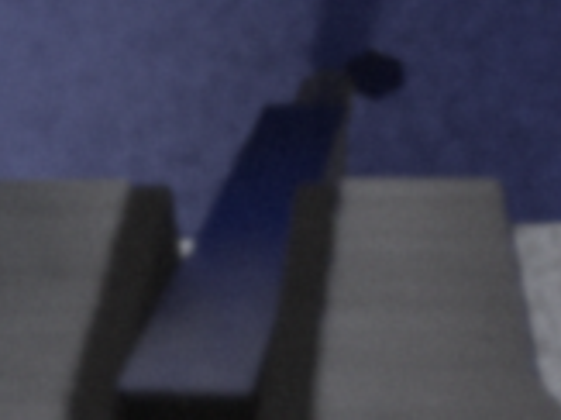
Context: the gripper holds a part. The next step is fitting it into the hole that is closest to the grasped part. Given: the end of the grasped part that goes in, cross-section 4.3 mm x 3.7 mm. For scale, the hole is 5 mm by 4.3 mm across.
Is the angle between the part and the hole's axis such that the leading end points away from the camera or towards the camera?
Away

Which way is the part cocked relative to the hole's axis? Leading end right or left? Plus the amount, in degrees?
7° right

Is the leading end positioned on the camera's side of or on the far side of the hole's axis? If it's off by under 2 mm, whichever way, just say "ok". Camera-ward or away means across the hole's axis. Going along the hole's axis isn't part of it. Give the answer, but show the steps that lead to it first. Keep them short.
Leading end at [328, 93], hole at [373, 75]
Gap along the axis ≈ 1.2 mm
Pushed straight in, it lands at [329, 81]
Its miss has a component of 8.7 px away from the camera
Scale that way ≈ 10.24 px/mm
Offset = 8.7 / 10.24 = 0.8 mm
So: ok
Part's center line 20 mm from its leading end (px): [270, 241]
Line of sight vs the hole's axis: 45°
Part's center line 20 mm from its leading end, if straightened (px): [299, 337]
